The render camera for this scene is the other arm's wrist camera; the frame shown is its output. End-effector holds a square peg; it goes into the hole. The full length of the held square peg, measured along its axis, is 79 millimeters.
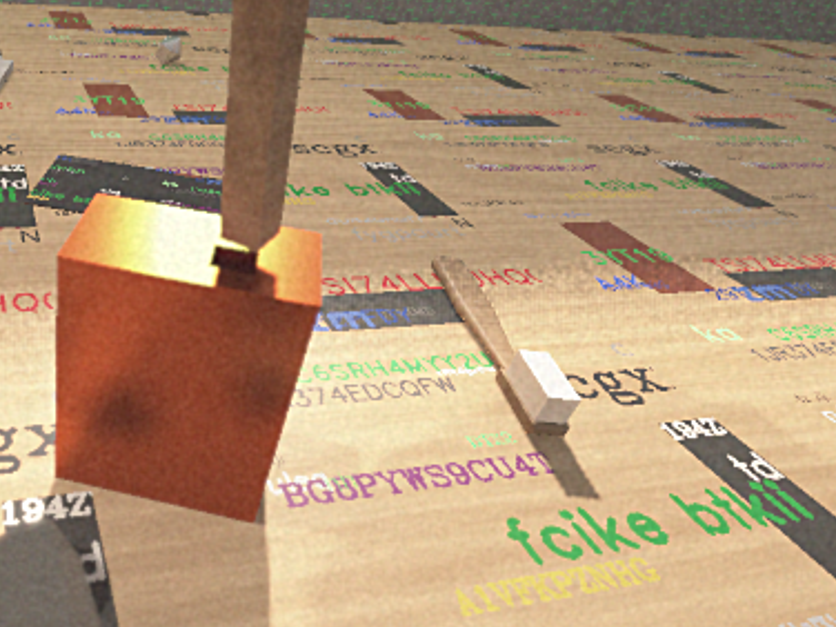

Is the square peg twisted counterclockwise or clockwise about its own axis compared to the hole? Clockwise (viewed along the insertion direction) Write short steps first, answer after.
Across its tip, its midline runs from (231, 229) to (269, 242)
Matched to the hole, that would run from (227, 234) to (272, 238)
So it's rolled about 25° clockwise
Final answer: clockwise

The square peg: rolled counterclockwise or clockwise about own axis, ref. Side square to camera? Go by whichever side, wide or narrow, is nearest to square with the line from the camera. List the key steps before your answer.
Across its tip, its midline runs from (231, 229) to (269, 242)
Square to the camera, that would run from (227, 234) to (272, 237)
So it's rolled about 28° clockwise
Final answer: clockwise

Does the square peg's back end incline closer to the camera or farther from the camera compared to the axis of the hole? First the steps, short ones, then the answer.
Tip at (249, 236)
30 mm back along its center line: (264, 77)
If it were straight, that would be at (283, 75)
The difference has a component of 3.9 px closer to the camera
At about 1.67 px/mm, that's 3.9 / 1.67 = 2.3 mm
Its back end leans asin(2.3 / 30) = 4° that way, so its tip points farther from the camera
Final answer: closer

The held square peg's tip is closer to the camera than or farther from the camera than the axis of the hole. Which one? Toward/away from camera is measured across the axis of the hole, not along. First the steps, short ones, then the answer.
Tip at (249, 236), hole at (234, 259)
Gap along the axis ≈ 3.5 mm
Pushed straight in, it lands at (246, 251)
Its miss has a component of 9.2 px farther from the camera
Scale that way ≈ 2.52 px/mm
Offset = 9.2 / 2.52 = 3.7 mm
Final answer: farther

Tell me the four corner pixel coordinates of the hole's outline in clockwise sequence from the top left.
(214, 243), (260, 252), (256, 275), (208, 266)

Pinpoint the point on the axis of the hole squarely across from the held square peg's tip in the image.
(237, 243)
